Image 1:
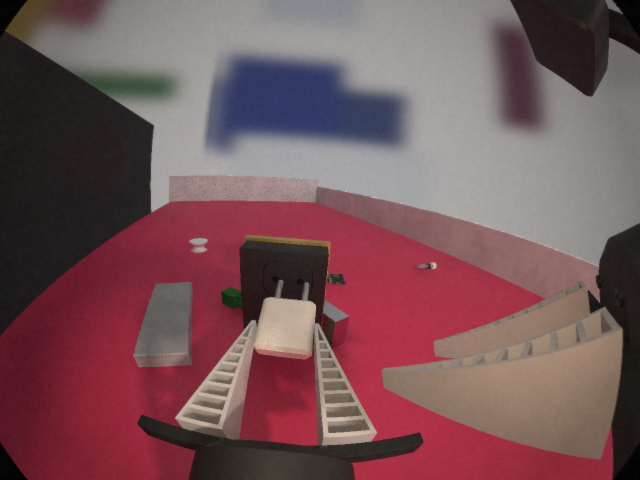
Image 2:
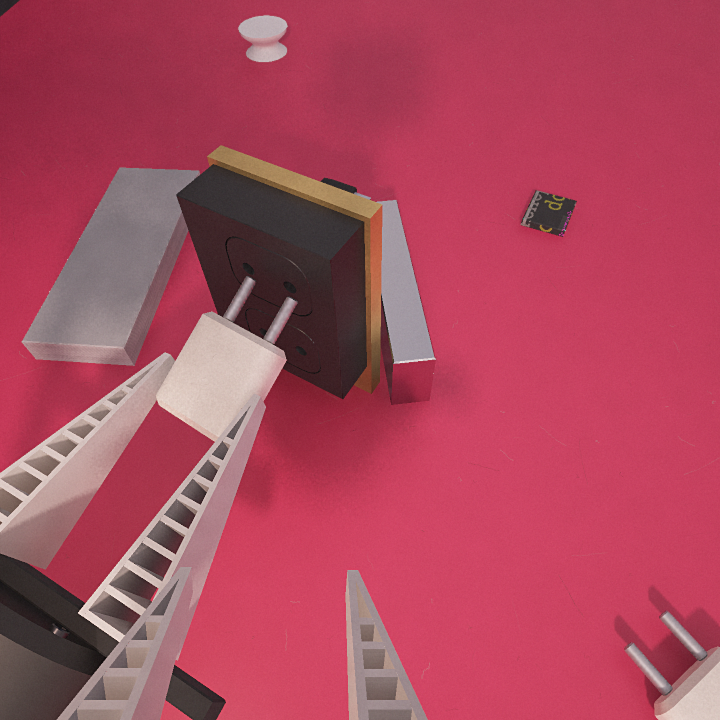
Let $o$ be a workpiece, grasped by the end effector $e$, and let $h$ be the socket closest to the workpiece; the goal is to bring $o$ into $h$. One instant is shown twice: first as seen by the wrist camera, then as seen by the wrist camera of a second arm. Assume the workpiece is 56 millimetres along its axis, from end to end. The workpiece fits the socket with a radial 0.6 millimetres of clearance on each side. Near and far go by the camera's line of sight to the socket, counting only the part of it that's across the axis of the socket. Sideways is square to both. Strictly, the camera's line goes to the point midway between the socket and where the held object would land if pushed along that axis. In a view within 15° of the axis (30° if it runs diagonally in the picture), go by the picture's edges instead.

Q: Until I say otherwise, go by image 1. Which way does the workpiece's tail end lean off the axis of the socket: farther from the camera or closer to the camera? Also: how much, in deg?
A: 26° farther

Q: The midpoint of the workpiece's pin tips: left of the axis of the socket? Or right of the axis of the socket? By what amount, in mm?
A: 4.7 mm right

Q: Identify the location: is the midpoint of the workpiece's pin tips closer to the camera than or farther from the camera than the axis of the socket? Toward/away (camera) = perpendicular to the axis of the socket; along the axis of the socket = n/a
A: Closer

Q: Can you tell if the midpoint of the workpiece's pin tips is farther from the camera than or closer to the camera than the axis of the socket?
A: Closer
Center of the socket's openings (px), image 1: [287, 280]
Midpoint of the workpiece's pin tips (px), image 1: [293, 282]
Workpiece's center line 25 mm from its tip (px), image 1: [288, 311]
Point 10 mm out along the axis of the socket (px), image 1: [285, 286]
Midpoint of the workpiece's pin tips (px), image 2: [272, 288]
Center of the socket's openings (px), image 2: [268, 277]
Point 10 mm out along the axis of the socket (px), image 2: [252, 295]
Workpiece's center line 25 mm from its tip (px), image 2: [237, 348]
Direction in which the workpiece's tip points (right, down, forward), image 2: [0.48, -0.87, 0.06]
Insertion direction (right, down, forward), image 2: [0.52, -0.70, 0.49]
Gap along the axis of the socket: 4.5 mm
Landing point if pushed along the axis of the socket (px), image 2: [279, 280]
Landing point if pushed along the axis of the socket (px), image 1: [294, 279]
